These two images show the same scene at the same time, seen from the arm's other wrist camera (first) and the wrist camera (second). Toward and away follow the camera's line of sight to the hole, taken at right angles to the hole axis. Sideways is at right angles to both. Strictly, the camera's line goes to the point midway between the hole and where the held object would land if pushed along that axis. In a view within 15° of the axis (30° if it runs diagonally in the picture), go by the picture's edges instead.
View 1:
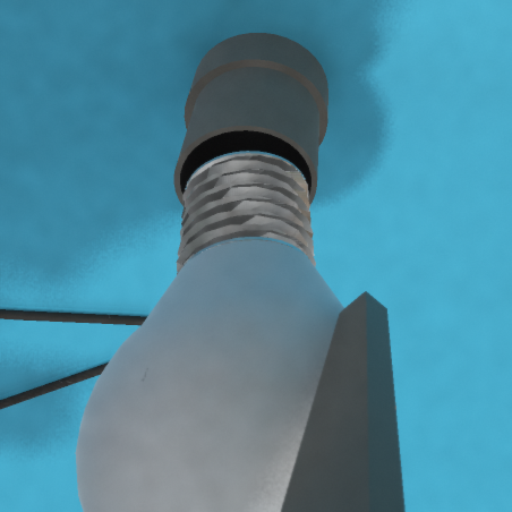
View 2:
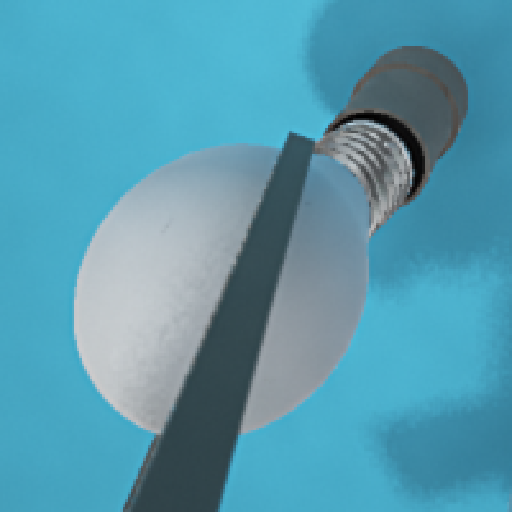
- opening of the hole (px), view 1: (247, 182)
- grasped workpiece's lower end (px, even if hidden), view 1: (247, 191)
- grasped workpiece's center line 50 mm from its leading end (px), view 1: (247, 397)
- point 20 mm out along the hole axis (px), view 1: (237, 241)
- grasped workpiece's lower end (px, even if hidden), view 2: (368, 166)
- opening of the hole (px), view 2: (374, 160)
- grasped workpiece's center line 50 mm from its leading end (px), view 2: (251, 264)
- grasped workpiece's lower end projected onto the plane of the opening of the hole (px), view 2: (372, 160)
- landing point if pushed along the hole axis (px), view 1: (249, 182)
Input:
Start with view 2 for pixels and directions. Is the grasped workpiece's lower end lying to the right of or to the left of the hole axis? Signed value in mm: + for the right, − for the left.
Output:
0
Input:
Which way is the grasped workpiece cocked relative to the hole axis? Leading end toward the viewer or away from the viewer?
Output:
away
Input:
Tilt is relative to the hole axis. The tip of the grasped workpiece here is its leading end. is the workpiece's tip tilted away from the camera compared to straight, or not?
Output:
yes
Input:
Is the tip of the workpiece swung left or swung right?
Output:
It's swung right.
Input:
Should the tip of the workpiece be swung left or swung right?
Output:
It should be swung left.
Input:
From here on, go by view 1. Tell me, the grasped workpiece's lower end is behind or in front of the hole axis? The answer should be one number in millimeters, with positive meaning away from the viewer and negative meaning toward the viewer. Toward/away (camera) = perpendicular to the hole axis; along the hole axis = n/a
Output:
0
